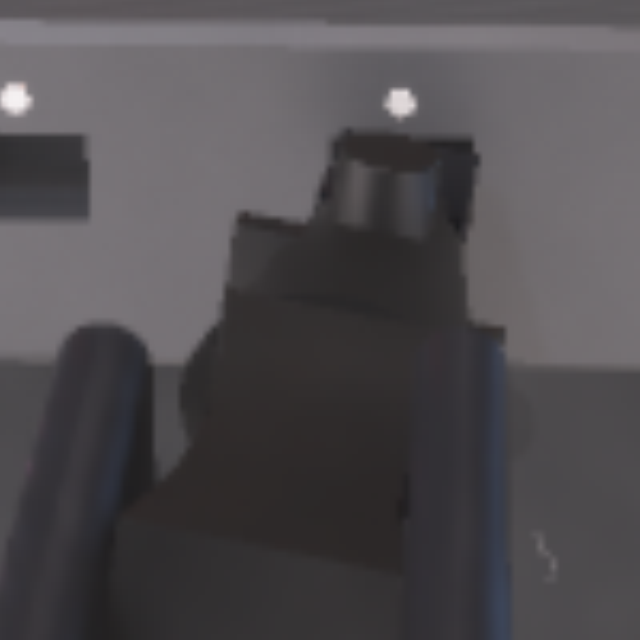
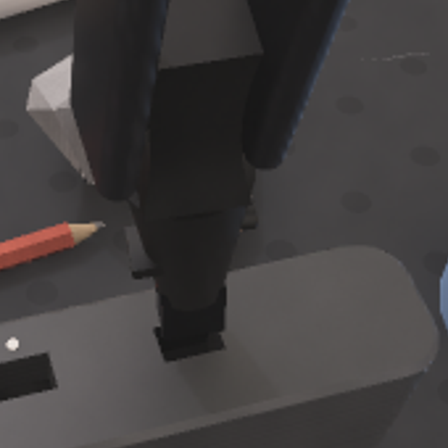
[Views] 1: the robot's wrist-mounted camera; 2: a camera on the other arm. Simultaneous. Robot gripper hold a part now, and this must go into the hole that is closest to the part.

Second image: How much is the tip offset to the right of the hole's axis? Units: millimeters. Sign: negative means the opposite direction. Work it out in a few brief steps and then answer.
Tip at x=190, y=320, hole at x=189, y=338
Gap along the axis ≈ 3.2 mm
Pushed straight in, it lands at x=188, y=329
Its miss has a component of 1.9 px to the left
Scale that way ≈ 5.98 px/mm
Offset = 1.9 / 5.98 = 0.3 mm
Answer: -0.3

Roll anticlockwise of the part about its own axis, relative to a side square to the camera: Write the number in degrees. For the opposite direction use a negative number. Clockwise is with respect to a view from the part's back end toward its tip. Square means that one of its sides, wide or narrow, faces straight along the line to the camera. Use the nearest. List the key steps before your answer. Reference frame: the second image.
Across its tip, its midline runs from x=161, y=324 to x=219, y=315
Square to the camera, that would run from x=161, y=320 to x=220, y=320
So it's rolled about 10° anticlockwise
Answer: 10

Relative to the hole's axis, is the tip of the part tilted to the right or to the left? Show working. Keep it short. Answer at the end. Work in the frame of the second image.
Tip at x=190, y=320
50 mm back along its center line: x=188, y=102
If it were straight, that would be at x=230, y=110
The difference has a component of 43.2 px to the left
At about 8.13 px/mm, that's 43.2 / 8.13 = 5.3 mm
Its back end leans asin(5.3 / 50) = 6° that way, so its tip points to the right
Answer: Right

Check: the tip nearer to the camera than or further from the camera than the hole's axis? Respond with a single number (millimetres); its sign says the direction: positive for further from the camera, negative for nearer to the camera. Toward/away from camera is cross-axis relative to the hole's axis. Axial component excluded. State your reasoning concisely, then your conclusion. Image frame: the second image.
The second image: tip at x=190, y=320, hole at x=189, y=338
The first image: tip at x=405, y=180, hole at x=401, y=181
Let g be the gap along the axis, d the offset away from the second image's camera, and s the offset to the right in the second image
s ≈ -0.3 mm
In the second image it looks 3.0 mm out along the axis: 0.51 g + 0.86 d = 3.0
In the first image it looks -0.1 mm out along the axis: 0.42 g - 0.83 d + 0.35 s = -0.1
Solving: g = 3.2 mm, d = 1.6 mm
Answer: 1.6

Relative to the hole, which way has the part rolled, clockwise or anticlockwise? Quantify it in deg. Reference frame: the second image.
8° clockwise

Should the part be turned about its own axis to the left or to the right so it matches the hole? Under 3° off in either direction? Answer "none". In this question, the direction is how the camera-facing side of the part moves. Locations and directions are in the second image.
Right
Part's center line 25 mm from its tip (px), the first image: x=356, y=332
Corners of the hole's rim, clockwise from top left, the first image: x=330, y=136, x=473, y=138, x=472, y=226, x=330, y=224
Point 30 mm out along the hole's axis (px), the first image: x=383, y=391
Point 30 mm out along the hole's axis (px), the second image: x=209, y=232
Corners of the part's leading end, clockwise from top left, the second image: x=158, y=309, x=216, y=300, x=223, y=331, x=164, y=340
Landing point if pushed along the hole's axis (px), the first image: x=407, y=162
